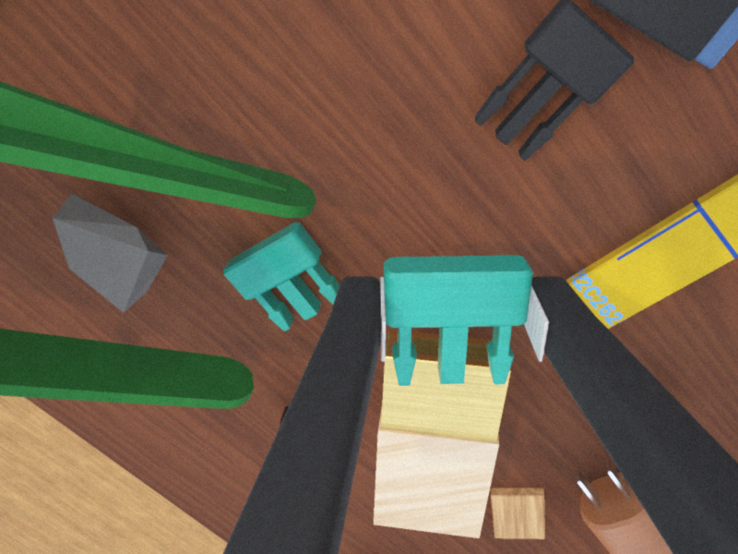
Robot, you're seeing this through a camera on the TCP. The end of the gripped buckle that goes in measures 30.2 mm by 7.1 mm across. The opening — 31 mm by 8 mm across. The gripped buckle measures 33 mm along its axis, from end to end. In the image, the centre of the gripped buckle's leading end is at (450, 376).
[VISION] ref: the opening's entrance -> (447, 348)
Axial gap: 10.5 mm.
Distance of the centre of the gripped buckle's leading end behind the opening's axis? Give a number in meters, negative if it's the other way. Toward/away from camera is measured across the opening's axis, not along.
-0.0239

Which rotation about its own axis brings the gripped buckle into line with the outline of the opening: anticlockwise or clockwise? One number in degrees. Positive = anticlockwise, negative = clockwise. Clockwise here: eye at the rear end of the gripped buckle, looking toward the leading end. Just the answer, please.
-7

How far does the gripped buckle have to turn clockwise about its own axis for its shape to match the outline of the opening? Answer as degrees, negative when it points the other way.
7

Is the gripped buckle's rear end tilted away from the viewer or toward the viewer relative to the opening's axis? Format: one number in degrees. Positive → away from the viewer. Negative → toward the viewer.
4

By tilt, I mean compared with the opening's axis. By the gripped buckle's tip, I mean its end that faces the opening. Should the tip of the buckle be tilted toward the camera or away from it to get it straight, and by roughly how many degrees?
Away from the camera, 4°

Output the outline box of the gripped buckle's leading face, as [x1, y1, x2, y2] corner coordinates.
[397, 367, 505, 386]

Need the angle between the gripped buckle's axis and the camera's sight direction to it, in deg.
52

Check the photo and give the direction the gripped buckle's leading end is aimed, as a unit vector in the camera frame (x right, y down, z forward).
[0.02, 0.88, 0.48]

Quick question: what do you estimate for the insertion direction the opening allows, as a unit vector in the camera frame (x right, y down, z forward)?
[-0.03, 0.84, 0.55]

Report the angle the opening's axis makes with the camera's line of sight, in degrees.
51

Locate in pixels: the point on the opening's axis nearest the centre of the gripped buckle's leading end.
(451, 320)

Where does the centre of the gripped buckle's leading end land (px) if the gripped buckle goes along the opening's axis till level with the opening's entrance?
(446, 405)

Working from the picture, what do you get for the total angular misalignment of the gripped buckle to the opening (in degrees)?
5
